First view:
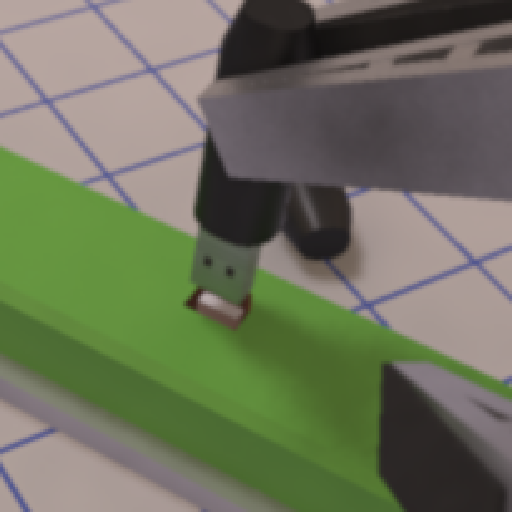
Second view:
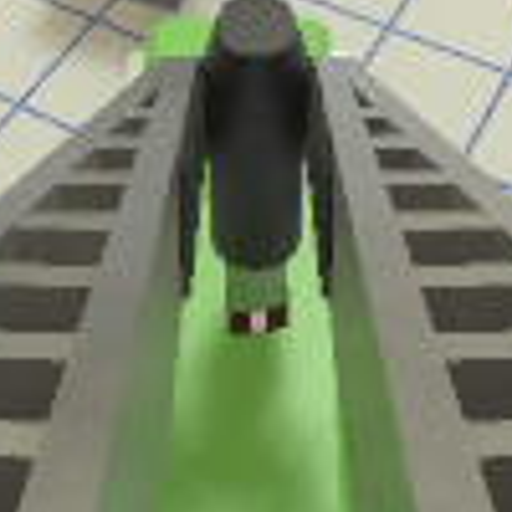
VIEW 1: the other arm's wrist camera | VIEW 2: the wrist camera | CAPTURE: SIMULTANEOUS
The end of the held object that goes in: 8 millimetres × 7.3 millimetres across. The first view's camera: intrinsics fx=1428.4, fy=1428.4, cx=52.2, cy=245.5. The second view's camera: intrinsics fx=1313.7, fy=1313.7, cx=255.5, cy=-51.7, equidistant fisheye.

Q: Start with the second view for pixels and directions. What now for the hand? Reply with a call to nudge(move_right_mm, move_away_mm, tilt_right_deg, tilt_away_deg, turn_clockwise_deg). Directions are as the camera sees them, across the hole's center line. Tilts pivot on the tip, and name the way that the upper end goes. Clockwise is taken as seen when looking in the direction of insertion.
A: nudge(0.4, 0.1, 0, 0, 0)
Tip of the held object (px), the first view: (225, 279)
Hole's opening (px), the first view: (221, 301)
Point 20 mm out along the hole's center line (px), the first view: (241, 201)
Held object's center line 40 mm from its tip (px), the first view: (269, 56)
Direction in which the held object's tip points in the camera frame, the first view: [-0.05, 0.71, 0.70]
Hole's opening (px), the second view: (258, 306)
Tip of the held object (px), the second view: (255, 285)
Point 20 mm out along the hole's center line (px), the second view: (258, 215)
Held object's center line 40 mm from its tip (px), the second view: (256, 71)
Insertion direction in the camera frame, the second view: [0.00, 0.75, 0.67]
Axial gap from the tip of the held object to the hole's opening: 4.9 mm
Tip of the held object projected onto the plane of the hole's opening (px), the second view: (255, 306)
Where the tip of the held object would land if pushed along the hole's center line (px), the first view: (221, 303)
